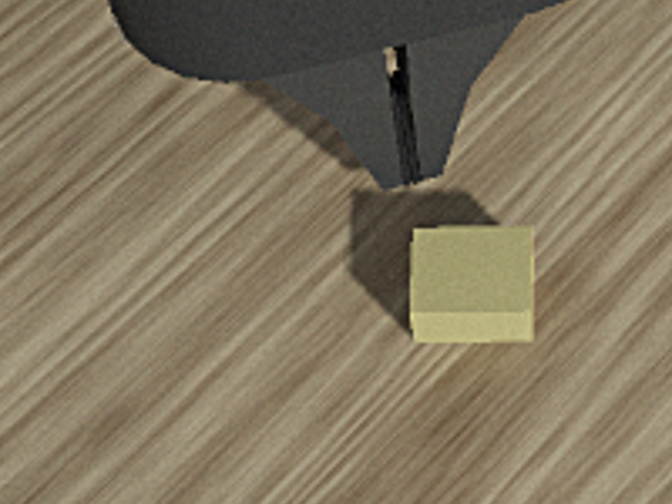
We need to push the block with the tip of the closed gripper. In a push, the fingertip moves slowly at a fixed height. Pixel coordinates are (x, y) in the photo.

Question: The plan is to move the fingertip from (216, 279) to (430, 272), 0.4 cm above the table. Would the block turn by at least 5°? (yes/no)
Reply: yes
